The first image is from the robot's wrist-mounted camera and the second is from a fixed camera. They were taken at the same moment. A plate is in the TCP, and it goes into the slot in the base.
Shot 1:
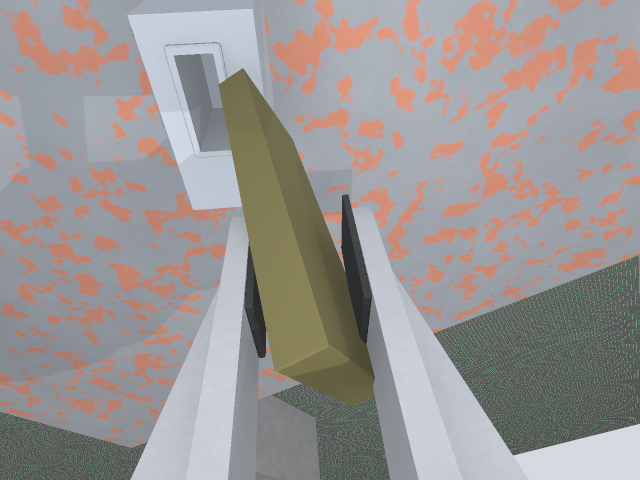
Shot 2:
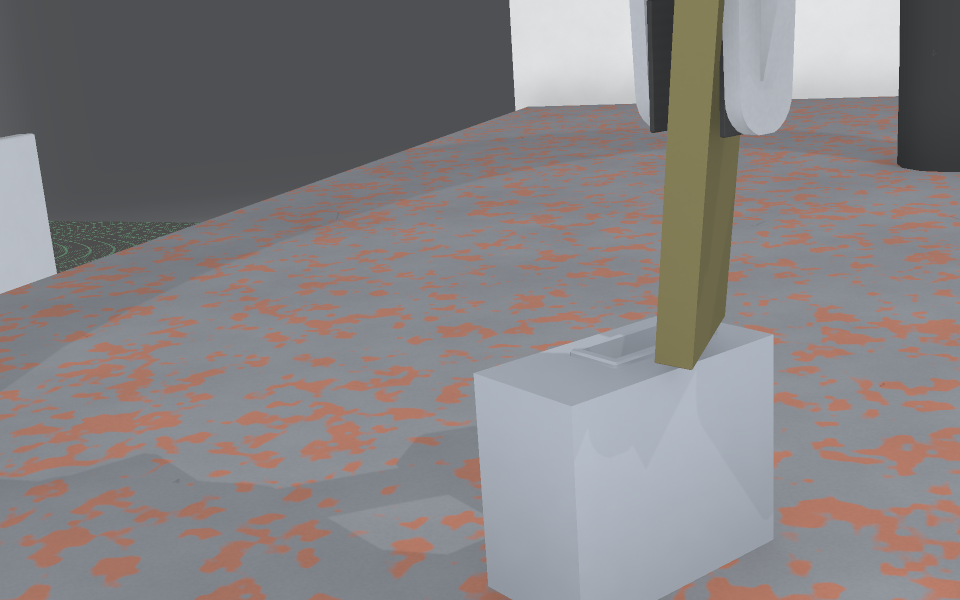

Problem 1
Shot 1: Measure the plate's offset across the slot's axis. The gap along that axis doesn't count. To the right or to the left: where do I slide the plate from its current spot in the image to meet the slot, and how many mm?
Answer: To the left, 12 mm
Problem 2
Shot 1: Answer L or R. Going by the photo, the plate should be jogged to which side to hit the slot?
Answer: L
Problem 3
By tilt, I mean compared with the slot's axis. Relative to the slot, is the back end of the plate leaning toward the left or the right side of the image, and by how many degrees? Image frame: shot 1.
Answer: Toward the right side, 11 degrees
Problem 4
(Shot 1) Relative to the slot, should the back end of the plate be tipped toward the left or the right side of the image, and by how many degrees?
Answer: Toward the left side, 11 degrees
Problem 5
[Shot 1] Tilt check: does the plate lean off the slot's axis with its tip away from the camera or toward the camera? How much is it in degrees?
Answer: 1 deg toward
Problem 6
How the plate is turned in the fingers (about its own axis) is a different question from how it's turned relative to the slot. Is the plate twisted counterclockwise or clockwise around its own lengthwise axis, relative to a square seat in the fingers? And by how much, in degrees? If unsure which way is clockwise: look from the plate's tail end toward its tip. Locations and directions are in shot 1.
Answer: 26 deg counterclockwise
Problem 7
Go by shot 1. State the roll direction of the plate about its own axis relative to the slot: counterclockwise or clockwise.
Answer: Counterclockwise
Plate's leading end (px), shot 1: (258, 113)
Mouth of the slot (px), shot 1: (206, 107)
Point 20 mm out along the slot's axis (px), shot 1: (192, 150)
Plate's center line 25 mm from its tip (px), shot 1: (279, 179)
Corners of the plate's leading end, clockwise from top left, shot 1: (218, 84), (242, 67), (292, 138), (271, 152)
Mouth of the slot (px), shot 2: (644, 338)
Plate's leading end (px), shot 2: (690, 339)
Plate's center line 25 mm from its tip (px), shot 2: (700, 204)
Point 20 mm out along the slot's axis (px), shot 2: (641, 231)
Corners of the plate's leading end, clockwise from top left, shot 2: (689, 310), (724, 316), (692, 370), (654, 363)
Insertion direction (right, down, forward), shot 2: [0.06, 0.96, 0.26]
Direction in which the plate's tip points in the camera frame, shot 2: [0.02, 0.90, 0.44]
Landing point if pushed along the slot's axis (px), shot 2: (691, 353)
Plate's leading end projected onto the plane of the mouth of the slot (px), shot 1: (258, 109)
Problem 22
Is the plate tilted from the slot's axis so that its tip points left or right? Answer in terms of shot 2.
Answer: Left
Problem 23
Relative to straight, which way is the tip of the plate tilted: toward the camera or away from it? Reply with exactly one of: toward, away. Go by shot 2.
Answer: away
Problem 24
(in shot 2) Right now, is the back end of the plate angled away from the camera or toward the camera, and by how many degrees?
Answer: Toward the camera, 11 degrees
